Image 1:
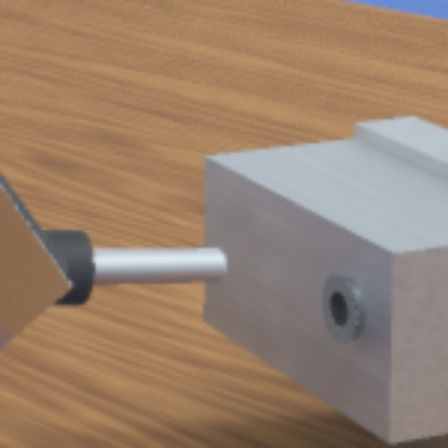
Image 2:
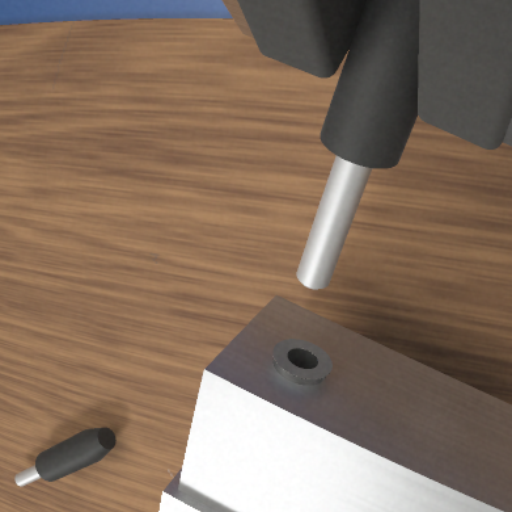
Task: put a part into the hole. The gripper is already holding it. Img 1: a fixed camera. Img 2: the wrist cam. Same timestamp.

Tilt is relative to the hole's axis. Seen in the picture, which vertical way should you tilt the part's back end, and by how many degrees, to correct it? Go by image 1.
Down, 6.2°
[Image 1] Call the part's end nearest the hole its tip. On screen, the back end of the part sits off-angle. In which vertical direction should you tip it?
Down
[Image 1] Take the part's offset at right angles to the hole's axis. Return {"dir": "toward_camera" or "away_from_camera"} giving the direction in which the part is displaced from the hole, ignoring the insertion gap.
{"dir": "toward_camera"}
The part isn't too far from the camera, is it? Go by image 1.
No, it isn't.
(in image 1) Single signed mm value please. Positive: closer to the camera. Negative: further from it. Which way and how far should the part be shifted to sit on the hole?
-3
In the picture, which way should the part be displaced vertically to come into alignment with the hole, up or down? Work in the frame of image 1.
Down
